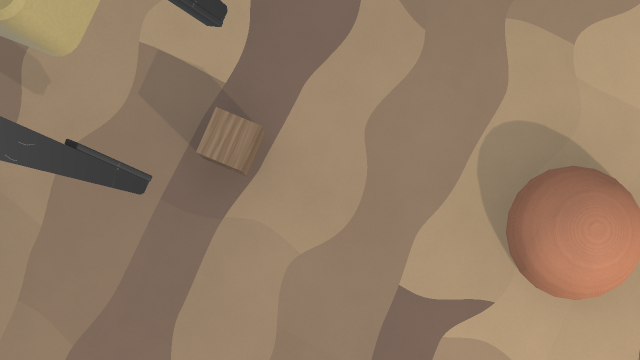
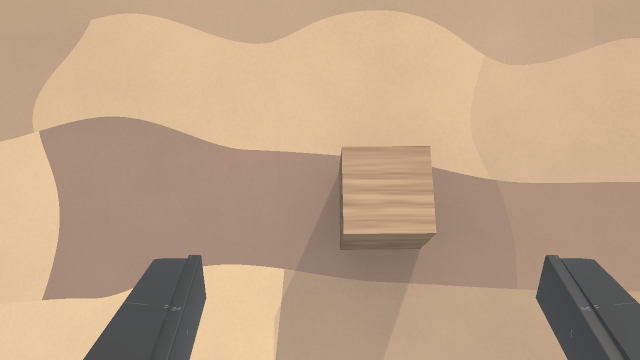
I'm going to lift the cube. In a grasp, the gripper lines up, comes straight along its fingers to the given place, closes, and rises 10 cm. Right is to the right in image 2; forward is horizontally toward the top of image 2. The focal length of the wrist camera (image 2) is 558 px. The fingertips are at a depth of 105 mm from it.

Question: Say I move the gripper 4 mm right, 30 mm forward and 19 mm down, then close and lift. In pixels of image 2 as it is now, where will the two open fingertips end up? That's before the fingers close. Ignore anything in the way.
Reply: [246, 156] and [513, 156]

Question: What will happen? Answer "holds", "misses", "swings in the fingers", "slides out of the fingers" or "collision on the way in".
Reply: holds

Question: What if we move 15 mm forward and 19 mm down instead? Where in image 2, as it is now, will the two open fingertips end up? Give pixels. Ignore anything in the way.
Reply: [224, 222] and [500, 222]

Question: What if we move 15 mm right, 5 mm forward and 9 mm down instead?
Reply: [287, 256] and [592, 257]
